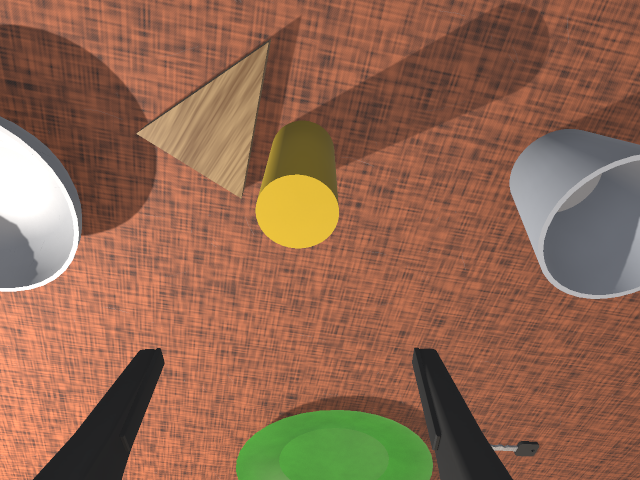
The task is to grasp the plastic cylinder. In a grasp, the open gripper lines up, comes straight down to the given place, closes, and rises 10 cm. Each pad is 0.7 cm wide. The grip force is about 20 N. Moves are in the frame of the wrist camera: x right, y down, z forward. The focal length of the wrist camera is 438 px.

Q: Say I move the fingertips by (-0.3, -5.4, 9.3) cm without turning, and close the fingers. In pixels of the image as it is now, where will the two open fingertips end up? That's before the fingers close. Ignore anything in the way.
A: (221, 203) and (368, 203)

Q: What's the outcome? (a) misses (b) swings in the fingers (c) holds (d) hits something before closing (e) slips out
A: c
